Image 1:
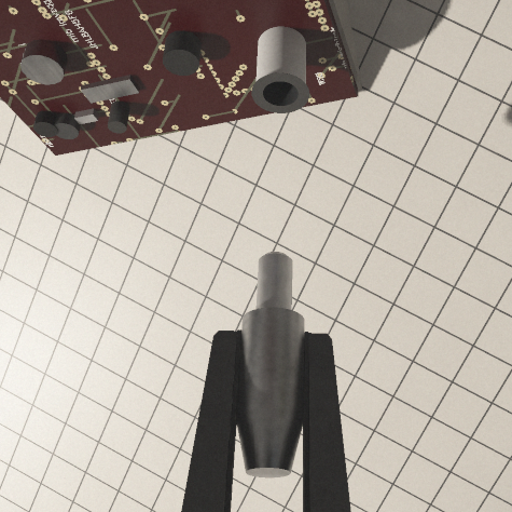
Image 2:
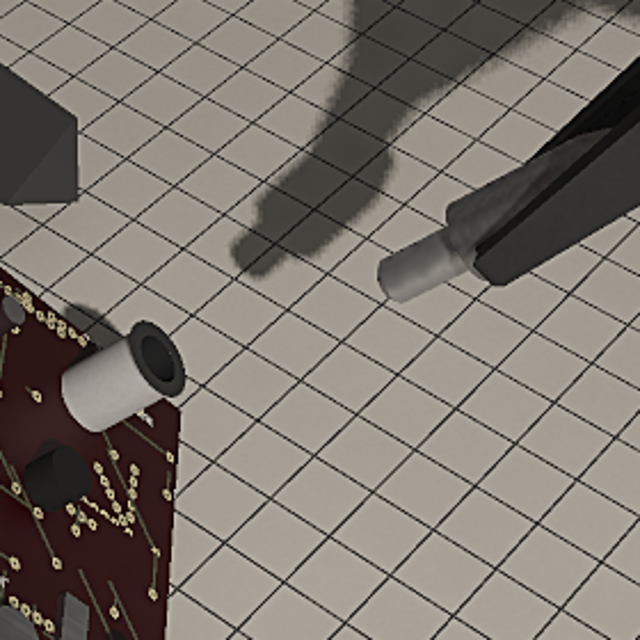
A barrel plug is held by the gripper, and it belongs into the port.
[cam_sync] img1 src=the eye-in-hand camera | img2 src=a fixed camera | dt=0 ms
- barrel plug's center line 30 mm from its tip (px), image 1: [269, 445]

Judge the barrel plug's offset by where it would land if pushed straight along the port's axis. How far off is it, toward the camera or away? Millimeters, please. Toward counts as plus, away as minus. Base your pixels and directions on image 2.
-2 mm

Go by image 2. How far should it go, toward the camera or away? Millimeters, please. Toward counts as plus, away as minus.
+2 mm
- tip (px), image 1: [275, 257]
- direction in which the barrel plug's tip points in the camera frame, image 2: [-0.74, 0.36, 0.57]
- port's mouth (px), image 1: [280, 93]
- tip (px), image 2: [386, 284]
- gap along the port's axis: 30 mm
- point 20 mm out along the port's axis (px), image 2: [288, 285]
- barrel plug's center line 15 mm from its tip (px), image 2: [501, 225]
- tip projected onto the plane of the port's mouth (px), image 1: [279, 114]
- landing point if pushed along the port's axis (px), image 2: [185, 393]
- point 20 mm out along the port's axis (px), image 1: [278, 186]
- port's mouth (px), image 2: [157, 358]
